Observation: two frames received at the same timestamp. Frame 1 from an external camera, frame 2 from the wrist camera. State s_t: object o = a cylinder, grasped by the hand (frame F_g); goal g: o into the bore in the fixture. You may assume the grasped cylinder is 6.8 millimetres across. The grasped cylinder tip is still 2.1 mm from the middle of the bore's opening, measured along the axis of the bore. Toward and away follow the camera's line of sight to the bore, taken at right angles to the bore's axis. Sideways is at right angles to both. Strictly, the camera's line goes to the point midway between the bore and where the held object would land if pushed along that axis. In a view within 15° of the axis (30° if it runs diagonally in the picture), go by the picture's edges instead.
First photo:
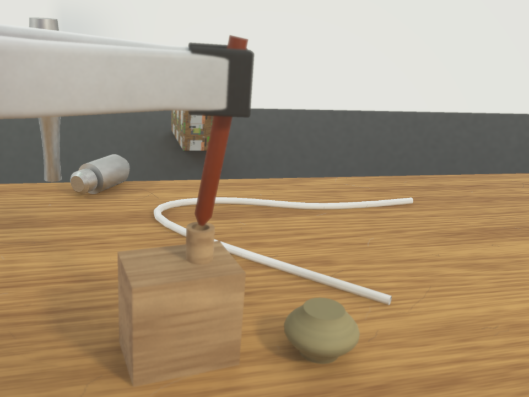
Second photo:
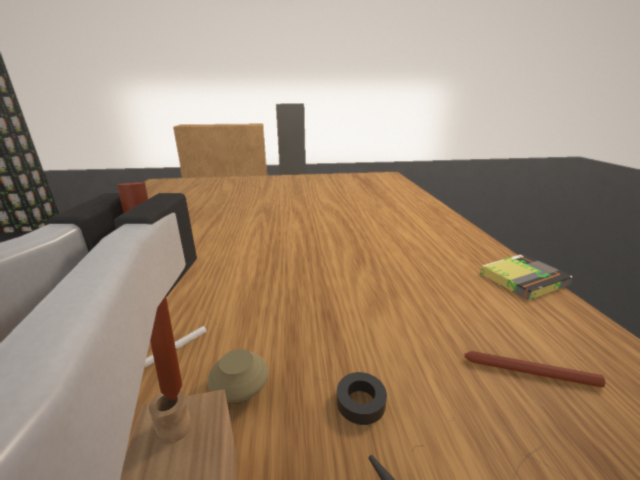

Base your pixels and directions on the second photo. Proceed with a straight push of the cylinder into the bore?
No. Tilt the cylinder's tail end 3 degrees left and 8 degrees to the near side, pivoting on its tip. Shift the cylinder 2.2 mm left and 1.5 mm to the far side. Then guide it straight in.
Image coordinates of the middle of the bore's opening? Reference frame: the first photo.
(200, 227)
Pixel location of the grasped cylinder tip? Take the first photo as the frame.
(201, 224)
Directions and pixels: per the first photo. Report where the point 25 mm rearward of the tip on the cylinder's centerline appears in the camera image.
(213, 163)
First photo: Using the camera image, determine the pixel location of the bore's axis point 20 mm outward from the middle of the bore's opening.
(202, 178)
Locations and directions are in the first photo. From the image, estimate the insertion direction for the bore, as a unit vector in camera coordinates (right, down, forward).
[-0.07, 0.94, 0.34]
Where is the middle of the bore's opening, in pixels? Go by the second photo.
(166, 401)
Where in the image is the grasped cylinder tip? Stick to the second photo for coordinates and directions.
(173, 397)
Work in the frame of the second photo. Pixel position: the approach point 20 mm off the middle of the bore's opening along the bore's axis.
(153, 357)
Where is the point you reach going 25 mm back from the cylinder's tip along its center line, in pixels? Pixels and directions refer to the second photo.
(160, 332)
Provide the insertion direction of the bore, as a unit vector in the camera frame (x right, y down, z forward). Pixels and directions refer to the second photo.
[0.01, 0.91, 0.41]
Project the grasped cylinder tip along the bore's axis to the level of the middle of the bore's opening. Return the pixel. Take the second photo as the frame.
(174, 402)
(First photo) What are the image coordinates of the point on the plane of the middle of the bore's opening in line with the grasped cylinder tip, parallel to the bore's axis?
(201, 229)
